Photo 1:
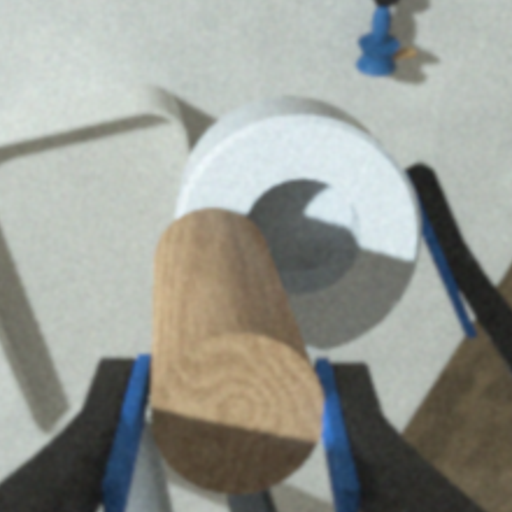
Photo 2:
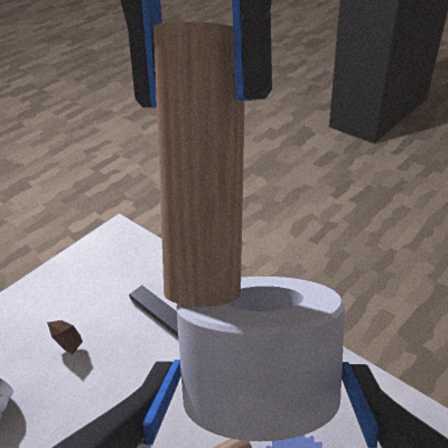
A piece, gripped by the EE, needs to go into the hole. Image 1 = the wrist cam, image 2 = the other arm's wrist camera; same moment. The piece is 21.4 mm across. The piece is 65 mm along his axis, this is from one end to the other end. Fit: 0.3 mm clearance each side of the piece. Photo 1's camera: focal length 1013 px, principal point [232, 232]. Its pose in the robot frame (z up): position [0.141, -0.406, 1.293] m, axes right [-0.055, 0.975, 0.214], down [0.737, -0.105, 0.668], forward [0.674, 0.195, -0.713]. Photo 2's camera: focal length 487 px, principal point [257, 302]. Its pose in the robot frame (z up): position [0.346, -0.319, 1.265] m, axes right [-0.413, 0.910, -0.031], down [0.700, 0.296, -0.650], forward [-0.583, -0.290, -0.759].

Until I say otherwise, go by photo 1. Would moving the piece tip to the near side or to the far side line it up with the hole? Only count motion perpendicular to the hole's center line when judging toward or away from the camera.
Near side
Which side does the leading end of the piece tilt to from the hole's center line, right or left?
Left
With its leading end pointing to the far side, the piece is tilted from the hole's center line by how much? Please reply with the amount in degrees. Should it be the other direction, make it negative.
-0.9
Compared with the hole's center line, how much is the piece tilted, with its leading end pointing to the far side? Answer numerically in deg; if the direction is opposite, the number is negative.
-0.9
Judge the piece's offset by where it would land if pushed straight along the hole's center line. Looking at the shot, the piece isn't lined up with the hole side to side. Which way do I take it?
Right
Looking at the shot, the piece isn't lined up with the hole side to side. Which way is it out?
Left
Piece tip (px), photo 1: [211, 263]
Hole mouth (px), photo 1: [301, 236]
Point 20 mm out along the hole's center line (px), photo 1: [311, 267]
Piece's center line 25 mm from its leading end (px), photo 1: [219, 308]
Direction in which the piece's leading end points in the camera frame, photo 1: [-0.07, -0.26, 0.96]
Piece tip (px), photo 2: [202, 292]
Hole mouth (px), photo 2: [263, 297]
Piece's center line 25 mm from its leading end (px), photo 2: [201, 203]
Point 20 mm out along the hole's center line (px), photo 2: [262, 225]
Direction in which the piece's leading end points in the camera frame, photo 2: [-0.03, 0.94, 0.35]
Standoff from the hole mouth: 0.7 mm
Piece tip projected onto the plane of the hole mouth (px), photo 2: [202, 295]
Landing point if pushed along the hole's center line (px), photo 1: [211, 262]
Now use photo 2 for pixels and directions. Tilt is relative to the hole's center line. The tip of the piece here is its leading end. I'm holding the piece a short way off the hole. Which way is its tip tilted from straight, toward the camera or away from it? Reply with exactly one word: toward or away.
away
